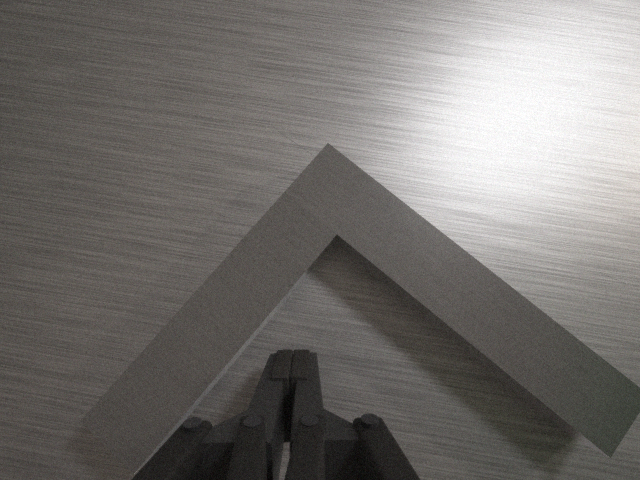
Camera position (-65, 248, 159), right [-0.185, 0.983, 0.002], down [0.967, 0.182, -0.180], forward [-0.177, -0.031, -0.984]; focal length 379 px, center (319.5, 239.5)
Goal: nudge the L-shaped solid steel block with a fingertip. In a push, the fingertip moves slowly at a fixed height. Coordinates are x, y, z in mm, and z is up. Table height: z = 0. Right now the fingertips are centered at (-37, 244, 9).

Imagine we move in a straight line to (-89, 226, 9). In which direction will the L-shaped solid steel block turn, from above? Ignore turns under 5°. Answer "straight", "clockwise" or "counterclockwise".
clockwise
